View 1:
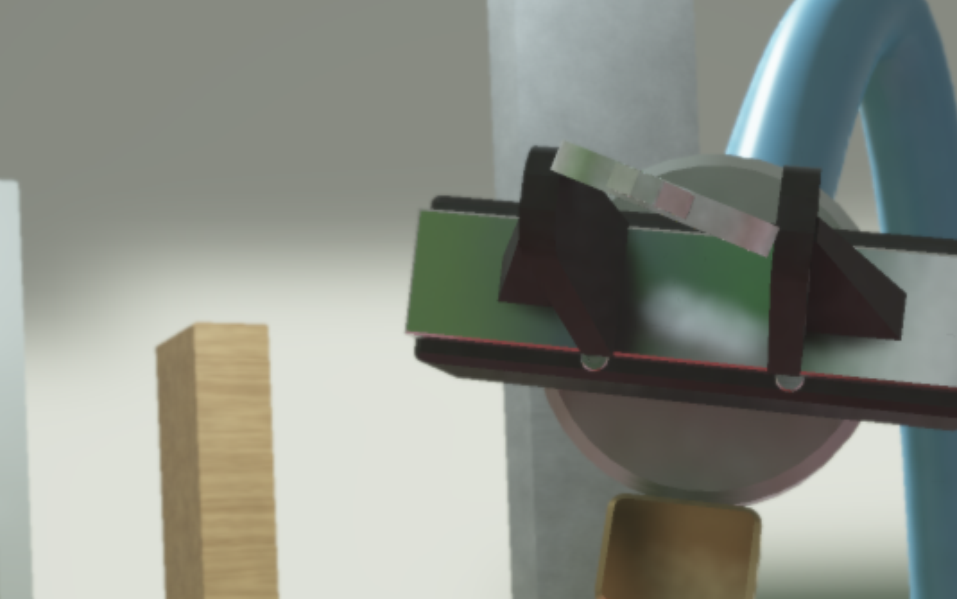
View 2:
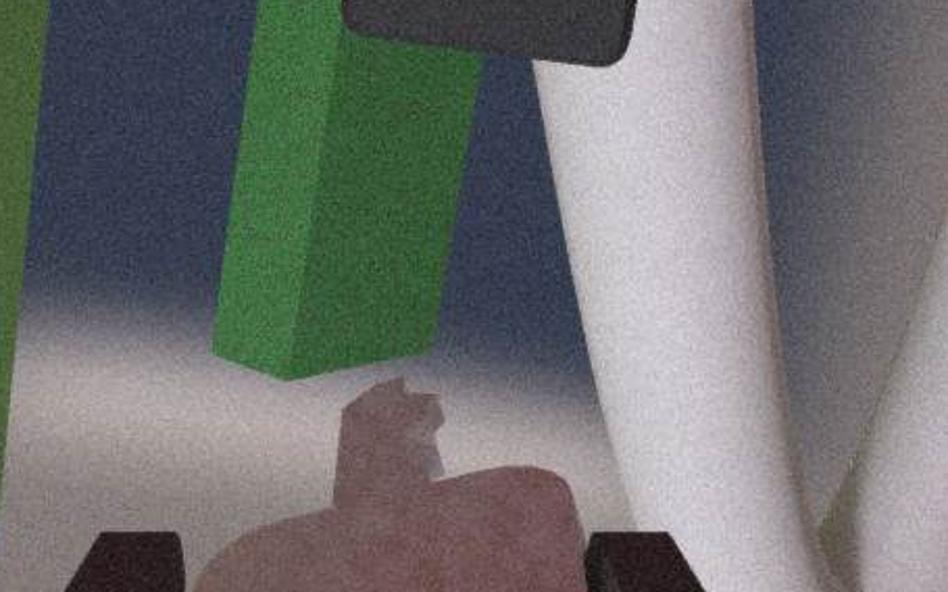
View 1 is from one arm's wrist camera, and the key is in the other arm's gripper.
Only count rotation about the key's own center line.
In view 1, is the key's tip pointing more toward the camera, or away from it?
Toward
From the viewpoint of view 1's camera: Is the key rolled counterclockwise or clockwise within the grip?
Clockwise
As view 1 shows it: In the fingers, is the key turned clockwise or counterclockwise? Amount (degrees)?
Clockwise, 17 degrees
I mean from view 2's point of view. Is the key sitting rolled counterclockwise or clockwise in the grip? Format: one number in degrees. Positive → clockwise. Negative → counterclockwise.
-17
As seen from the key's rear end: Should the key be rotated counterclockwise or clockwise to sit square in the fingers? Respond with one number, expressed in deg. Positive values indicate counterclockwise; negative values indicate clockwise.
-17
